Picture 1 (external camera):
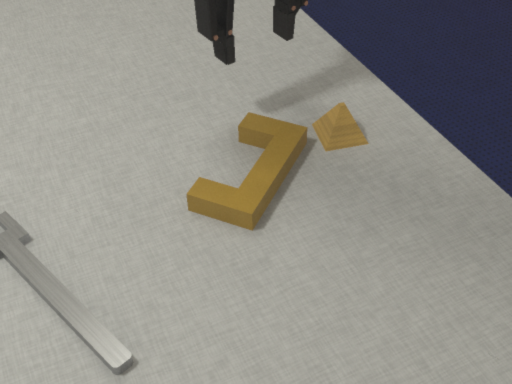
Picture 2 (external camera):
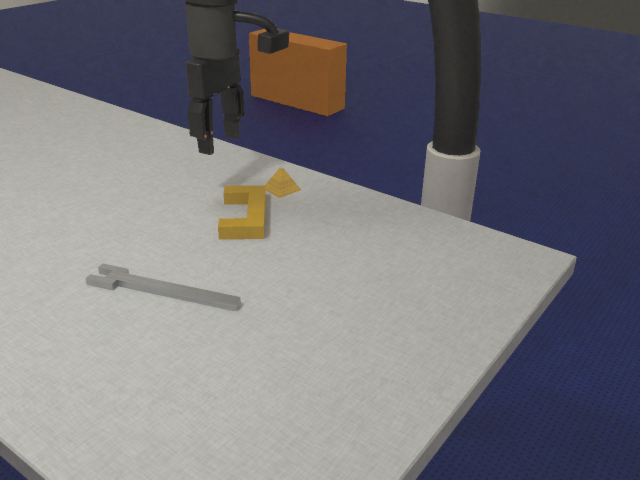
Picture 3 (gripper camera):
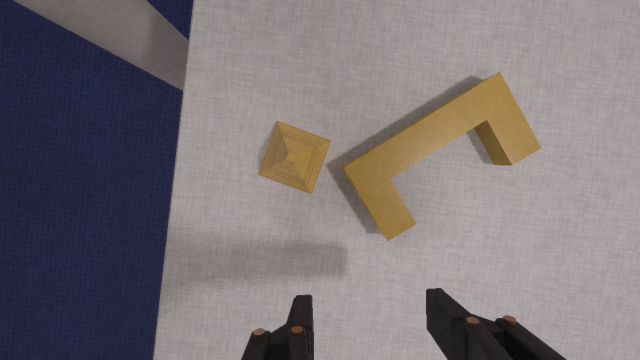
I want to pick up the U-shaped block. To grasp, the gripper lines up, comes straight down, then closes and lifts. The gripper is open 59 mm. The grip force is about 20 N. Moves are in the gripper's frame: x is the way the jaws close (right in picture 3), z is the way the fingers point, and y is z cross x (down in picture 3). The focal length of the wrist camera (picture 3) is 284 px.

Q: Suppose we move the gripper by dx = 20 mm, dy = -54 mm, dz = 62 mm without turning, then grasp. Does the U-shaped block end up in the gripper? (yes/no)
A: yes
